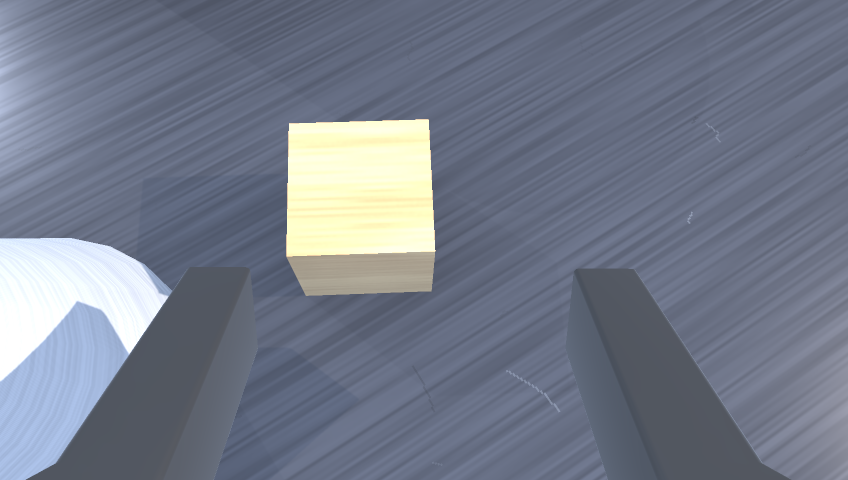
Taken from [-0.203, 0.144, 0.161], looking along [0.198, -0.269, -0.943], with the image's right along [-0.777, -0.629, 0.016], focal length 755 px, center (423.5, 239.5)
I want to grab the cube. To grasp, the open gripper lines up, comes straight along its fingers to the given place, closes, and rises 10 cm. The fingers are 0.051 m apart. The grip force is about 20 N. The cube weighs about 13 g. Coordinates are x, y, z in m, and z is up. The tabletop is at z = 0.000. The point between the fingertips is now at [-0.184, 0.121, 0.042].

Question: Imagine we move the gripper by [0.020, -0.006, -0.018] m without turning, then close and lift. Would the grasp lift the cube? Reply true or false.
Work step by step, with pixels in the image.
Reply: Open fingertips: [216, 245] and [483, 246]
Their height above the table: 0.024 m
Way in: clear.
The fingers overlap it by 0.004 m from their tips.
Width at the pads: 0.027 m
Once gripped, the pads press on it head-on.
Weight: about 13 g
Center of mass: [364, 212]
The pads can hold that.
Answer: true

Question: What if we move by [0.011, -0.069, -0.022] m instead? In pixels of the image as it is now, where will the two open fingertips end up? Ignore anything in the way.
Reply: [458, 63] and [692, 65]

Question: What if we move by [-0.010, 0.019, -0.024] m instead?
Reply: [249, 453] and [527, 453]

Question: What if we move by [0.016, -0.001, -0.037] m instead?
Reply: [236, 304] and [477, 305]

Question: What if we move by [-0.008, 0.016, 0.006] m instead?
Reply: [213, 415] and [560, 415]

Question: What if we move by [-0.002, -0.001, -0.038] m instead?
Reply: [300, 359] and [544, 360]
